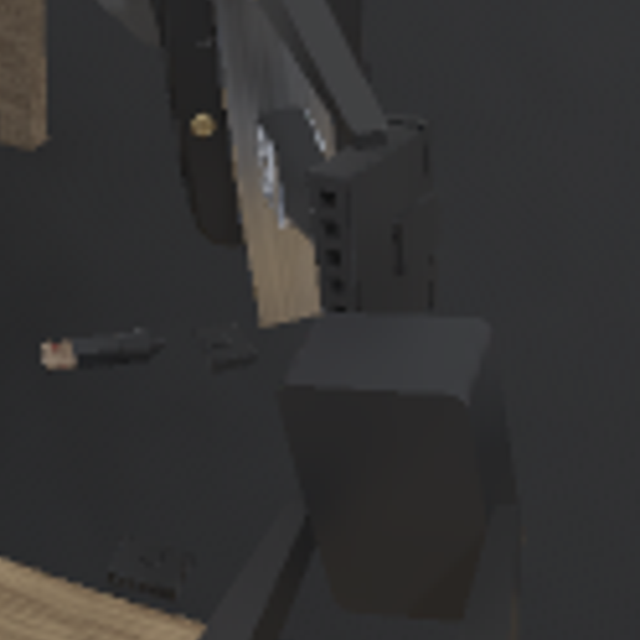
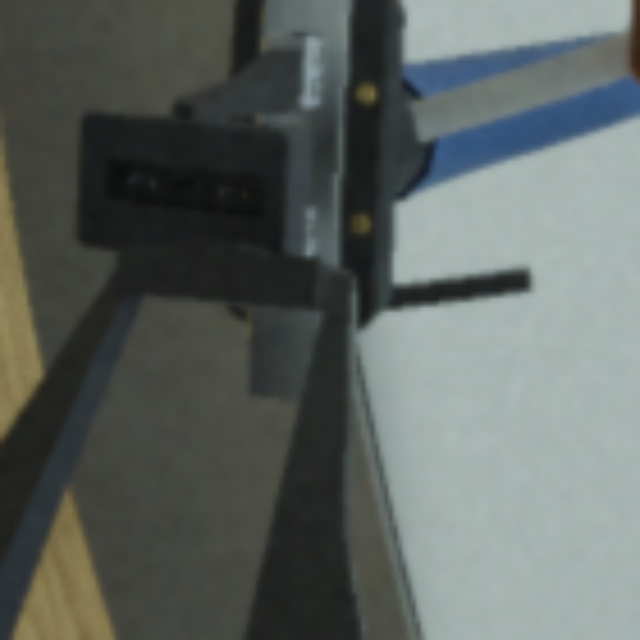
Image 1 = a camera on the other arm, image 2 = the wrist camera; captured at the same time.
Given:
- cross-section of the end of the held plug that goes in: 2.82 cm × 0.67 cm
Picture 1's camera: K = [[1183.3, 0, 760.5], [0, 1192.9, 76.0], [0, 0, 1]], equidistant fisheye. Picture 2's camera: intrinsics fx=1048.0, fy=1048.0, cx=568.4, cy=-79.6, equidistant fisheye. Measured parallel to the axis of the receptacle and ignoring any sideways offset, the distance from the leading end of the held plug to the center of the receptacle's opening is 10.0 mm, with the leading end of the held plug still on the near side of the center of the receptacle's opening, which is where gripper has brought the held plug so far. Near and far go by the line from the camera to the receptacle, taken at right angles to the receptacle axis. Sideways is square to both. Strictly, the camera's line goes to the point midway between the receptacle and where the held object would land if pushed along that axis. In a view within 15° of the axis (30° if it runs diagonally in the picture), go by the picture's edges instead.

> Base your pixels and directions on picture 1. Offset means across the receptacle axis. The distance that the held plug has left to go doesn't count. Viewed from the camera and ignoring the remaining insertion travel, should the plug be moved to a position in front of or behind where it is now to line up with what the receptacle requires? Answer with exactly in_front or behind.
behind
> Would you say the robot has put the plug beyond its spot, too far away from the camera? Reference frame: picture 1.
No
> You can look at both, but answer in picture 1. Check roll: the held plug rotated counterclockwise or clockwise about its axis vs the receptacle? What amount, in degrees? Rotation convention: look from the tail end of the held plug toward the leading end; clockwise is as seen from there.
Counterclockwise, 3°
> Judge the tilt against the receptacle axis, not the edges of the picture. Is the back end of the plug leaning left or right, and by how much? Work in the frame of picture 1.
Right, 15°
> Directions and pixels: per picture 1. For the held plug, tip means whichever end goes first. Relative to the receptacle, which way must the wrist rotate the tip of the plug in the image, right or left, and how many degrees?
Right, 15 degrees
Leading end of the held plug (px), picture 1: (335, 272)
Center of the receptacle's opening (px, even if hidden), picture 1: (428, 427)
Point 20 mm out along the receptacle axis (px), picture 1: (460, 342)
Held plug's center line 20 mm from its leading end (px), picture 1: (408, 215)
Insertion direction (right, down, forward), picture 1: [0.00, 0.37, -0.93]
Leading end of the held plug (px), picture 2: (265, 288)
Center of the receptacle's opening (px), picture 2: (183, 187)
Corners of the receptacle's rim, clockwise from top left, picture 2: (107, 157), (266, 175), (264, 218), (105, 199)
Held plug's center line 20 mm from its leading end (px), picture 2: (216, 276)
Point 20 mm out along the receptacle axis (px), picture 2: (138, 199)
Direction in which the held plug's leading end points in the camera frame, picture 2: [0.06, 0.40, 0.91]
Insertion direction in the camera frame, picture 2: [-0.01, 0.16, 0.99]
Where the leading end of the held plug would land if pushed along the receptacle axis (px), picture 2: (281, 277)
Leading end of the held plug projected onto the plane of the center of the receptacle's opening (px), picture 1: (311, 312)
